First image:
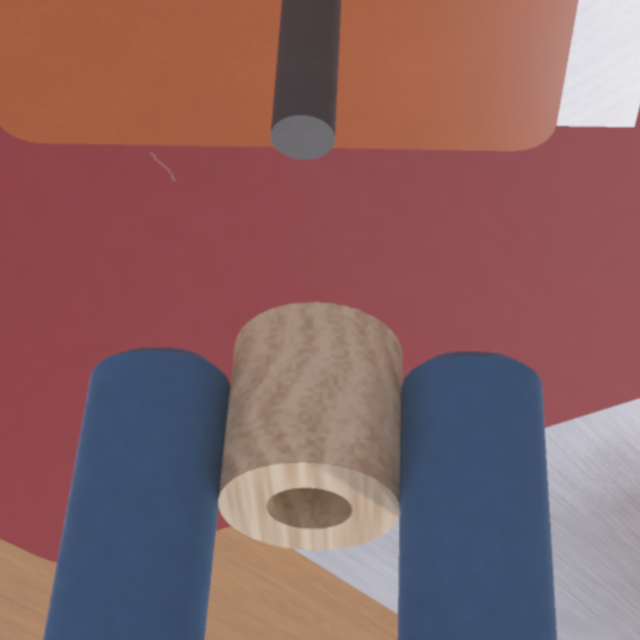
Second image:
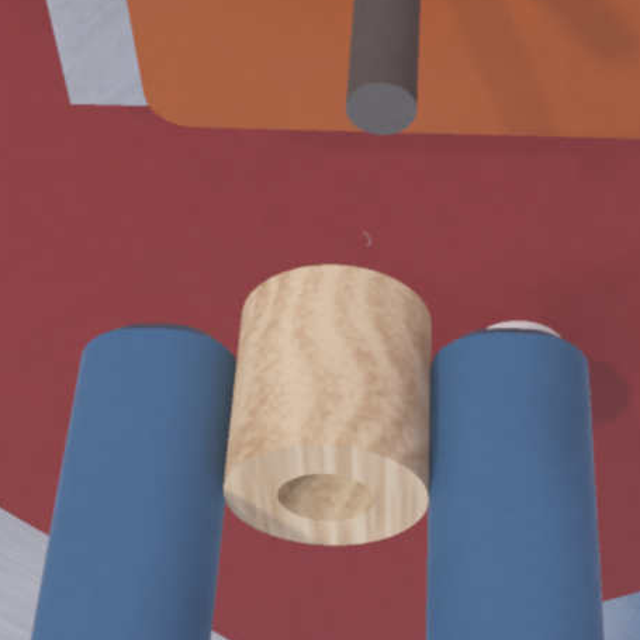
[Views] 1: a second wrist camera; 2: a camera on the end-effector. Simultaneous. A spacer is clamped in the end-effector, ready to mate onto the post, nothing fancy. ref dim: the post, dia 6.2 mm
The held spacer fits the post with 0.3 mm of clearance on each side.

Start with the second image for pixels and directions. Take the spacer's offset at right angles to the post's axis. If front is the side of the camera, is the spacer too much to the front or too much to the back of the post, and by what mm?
Too much to the front, 1 mm.
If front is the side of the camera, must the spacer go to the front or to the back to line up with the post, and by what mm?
To the back, 1 mm.
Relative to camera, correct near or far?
Far
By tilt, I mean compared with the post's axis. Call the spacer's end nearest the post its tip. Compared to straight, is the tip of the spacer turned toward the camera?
Yes
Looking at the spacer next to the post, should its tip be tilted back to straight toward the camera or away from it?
Its tip should be tilted back away from the camera.
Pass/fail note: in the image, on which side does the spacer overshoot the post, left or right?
Left
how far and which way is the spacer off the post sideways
3 mm left
